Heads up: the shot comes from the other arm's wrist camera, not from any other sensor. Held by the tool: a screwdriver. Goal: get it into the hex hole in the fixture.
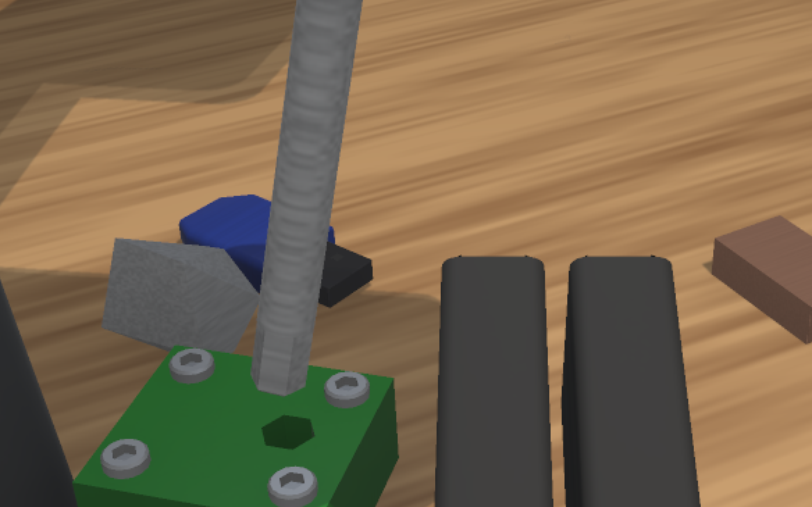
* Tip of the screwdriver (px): (277, 383)
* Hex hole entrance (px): (288, 432)
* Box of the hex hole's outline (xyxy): [261, 415, 314, 449]
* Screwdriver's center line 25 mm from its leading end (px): (298, 225)
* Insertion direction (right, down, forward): [0.01, 0.82, 0.57]
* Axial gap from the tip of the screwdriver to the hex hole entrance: 10 mm
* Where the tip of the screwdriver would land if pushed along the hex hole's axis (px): (284, 437)
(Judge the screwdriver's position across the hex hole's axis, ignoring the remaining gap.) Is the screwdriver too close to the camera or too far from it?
Too close
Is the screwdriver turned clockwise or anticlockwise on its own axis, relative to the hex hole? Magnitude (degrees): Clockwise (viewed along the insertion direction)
7 degrees anticlockwise
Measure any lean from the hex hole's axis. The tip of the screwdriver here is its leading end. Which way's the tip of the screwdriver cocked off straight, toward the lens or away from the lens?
Toward
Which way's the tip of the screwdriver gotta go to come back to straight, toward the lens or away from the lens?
Away
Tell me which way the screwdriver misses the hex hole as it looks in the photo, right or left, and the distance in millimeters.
Left, 1 millimeter
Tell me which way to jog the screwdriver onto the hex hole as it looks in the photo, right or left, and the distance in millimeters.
Right, 1 millimeter
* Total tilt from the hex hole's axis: 12 degrees
